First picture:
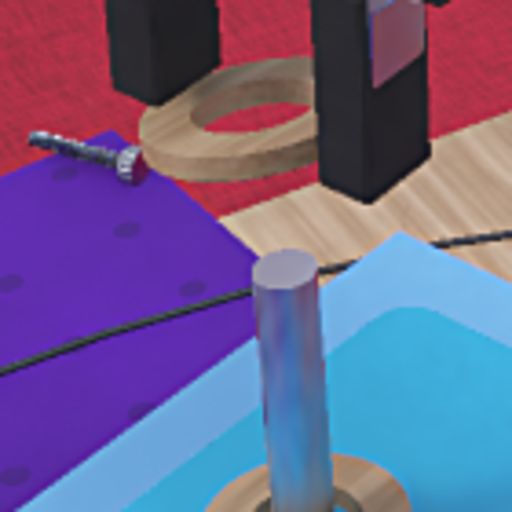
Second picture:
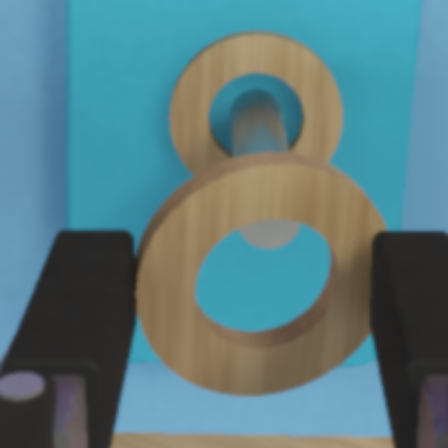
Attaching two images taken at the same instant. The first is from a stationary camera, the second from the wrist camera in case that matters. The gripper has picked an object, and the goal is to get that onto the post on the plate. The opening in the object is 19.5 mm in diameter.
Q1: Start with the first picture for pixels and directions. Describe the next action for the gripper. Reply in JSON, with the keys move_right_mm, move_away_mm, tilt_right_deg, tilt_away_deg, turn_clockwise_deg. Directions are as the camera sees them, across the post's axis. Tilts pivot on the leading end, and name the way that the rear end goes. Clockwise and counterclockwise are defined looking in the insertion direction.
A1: {"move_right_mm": 2.1, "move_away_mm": 5.8, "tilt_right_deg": 4, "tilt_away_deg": -11, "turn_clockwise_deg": 0}
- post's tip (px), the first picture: (284, 269)
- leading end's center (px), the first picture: (259, 130)
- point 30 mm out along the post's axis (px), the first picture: (272, 112)
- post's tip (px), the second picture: (269, 219)
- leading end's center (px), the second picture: (260, 269)
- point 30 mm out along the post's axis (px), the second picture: (279, 303)
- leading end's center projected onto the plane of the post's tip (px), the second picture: (252, 187)
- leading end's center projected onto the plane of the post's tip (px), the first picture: (272, 293)
